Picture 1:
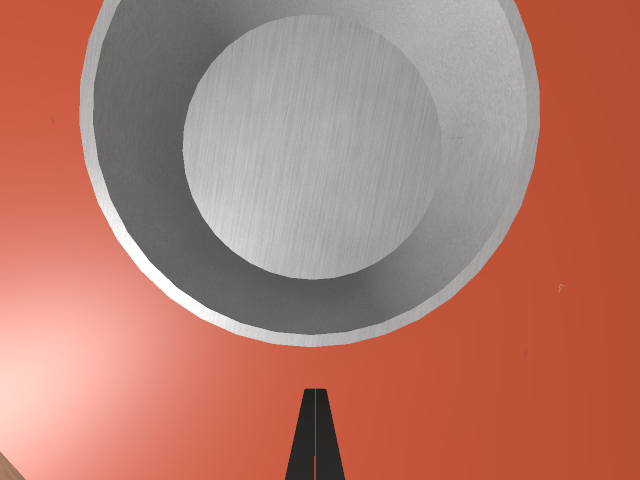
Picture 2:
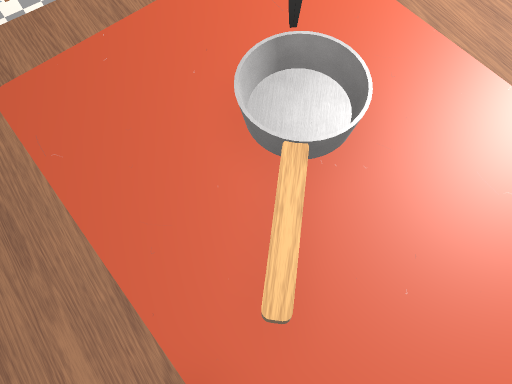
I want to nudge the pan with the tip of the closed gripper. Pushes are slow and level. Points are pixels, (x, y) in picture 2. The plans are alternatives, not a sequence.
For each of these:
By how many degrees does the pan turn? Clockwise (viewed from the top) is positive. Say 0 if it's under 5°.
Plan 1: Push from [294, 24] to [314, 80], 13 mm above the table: 8
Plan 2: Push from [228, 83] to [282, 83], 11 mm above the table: 25
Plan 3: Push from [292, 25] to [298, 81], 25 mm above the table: 0
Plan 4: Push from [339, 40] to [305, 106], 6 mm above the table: 0
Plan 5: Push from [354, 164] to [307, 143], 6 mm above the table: 16
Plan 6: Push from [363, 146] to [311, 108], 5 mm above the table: -24
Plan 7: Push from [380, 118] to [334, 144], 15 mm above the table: 19
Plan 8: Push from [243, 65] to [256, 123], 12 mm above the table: -32
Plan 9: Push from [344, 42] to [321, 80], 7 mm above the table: 0
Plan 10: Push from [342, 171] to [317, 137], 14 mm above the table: 0
